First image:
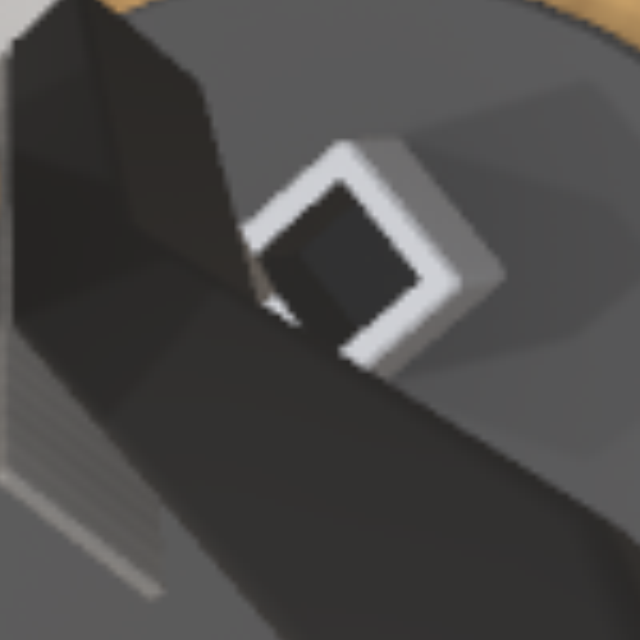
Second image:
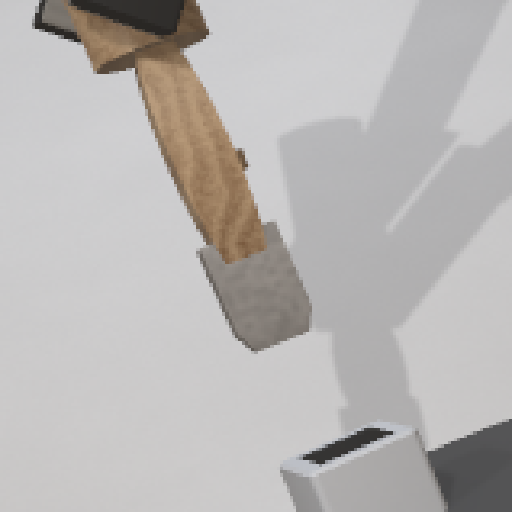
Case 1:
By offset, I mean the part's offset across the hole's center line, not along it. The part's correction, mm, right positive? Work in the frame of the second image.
2 mm
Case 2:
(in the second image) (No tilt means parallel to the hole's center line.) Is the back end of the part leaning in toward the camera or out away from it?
away
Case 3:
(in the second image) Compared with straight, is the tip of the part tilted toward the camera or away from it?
The tip is tilted 7° toward the camera.
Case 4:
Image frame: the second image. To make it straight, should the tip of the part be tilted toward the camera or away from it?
The tip should be tilted 7° away from the camera.
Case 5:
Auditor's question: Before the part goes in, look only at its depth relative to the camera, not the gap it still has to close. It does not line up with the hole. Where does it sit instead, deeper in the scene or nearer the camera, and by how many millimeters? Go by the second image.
Nearer the camera, 3 mm
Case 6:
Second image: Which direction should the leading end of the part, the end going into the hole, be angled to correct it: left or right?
left
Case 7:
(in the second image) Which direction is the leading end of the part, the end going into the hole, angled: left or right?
right
